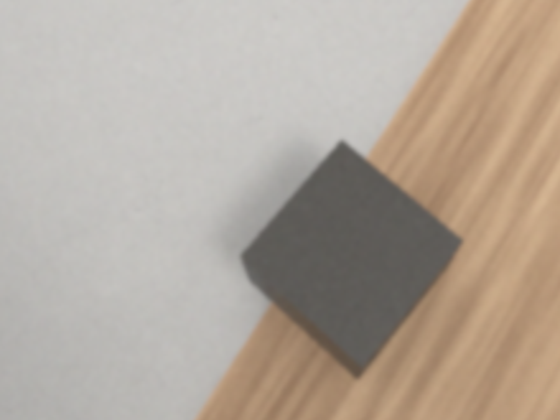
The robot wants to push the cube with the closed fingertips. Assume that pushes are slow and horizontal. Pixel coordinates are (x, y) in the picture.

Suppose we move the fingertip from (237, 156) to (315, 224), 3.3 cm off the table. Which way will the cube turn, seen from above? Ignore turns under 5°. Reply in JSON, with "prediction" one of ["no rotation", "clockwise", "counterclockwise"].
{"prediction": "no rotation"}
